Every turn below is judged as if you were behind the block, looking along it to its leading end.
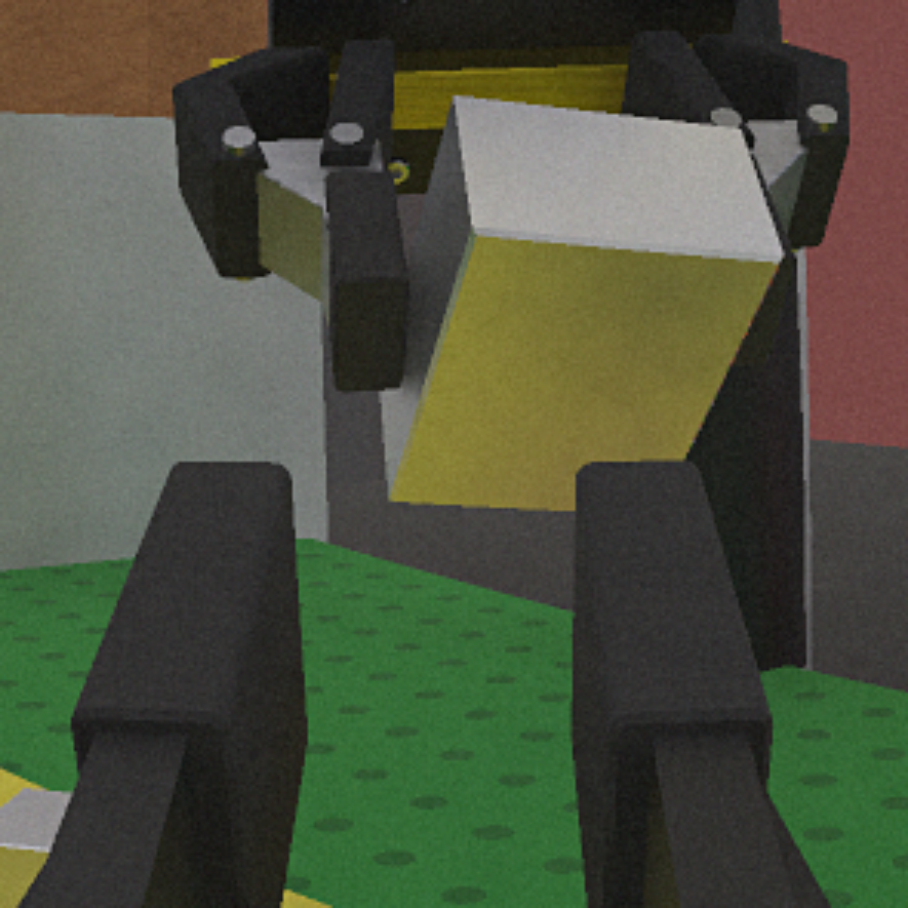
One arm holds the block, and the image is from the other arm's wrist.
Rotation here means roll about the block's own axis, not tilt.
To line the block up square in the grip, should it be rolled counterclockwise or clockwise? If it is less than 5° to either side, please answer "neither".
Clockwise
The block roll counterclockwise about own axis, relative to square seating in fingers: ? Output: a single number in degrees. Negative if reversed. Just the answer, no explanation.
+9
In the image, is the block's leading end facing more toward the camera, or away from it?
Toward
